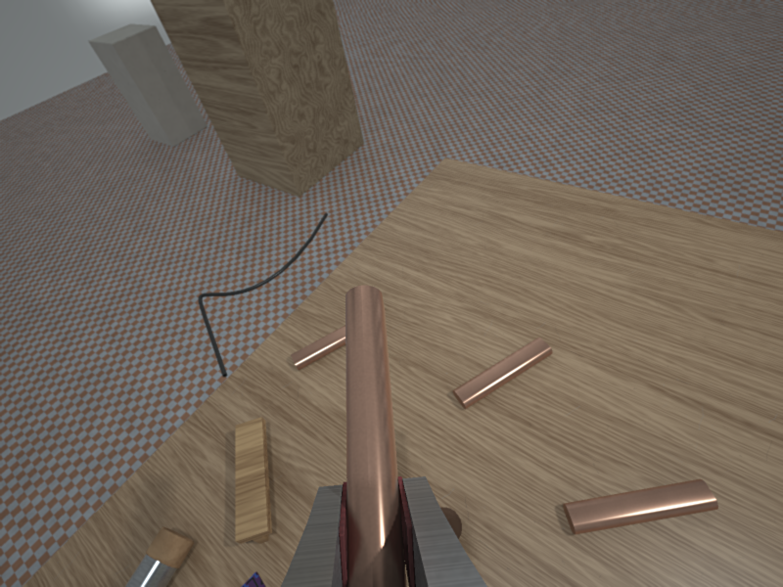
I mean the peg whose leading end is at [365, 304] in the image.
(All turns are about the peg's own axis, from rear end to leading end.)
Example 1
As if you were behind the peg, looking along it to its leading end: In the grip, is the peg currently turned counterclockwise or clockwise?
Counterclockwise
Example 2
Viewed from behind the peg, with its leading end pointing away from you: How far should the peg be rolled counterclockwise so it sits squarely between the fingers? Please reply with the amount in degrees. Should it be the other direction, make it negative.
-6
